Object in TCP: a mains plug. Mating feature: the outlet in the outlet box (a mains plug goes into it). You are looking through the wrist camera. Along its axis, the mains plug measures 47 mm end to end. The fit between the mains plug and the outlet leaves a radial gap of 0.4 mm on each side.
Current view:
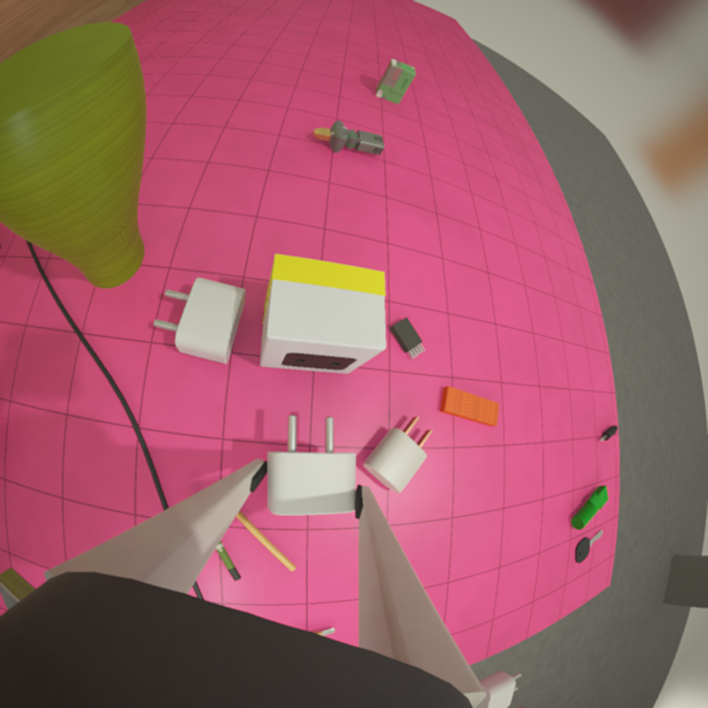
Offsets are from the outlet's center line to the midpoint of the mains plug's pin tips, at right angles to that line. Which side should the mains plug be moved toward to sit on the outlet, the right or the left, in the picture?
right

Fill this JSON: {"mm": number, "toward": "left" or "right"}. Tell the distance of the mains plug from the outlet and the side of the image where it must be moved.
{"mm": 2.5, "toward": "right"}

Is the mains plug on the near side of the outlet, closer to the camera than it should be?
Yes

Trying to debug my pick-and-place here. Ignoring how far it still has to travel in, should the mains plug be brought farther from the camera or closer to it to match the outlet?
Farther
